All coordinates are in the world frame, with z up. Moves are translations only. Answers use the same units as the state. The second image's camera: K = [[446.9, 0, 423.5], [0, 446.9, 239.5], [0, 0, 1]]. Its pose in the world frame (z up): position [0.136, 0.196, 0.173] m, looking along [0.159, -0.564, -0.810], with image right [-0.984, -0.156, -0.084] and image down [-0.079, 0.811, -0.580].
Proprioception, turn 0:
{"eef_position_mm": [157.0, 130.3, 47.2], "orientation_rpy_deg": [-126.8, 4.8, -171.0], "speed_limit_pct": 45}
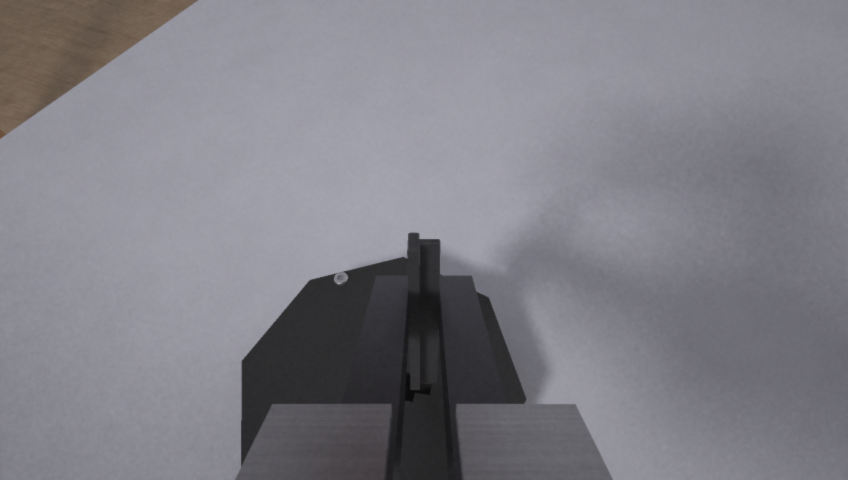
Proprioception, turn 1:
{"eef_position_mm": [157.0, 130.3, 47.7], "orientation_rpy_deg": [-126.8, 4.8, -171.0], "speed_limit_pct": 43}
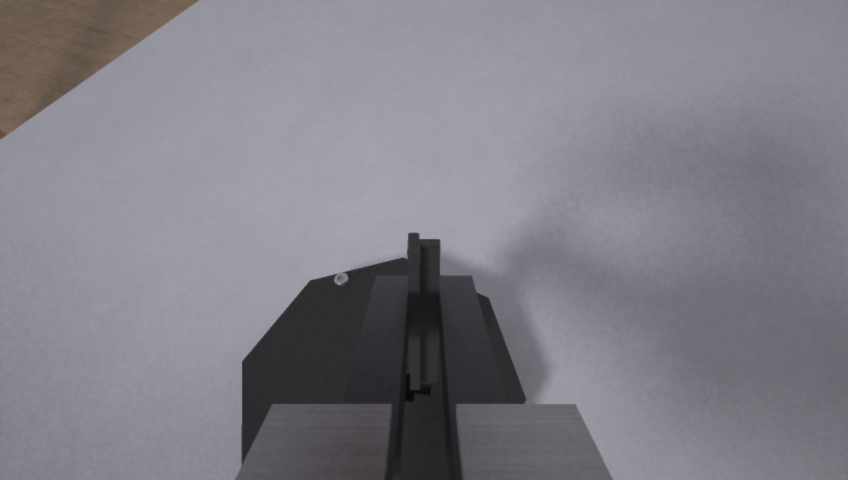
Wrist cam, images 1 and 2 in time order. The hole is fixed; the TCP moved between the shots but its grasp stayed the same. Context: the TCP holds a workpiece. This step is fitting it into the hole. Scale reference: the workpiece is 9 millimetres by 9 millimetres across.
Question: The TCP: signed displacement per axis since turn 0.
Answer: [0.0, 0.0, 0.5]
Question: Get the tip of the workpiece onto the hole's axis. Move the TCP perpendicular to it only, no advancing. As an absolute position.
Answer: [160.6, 129.7, 47.7]
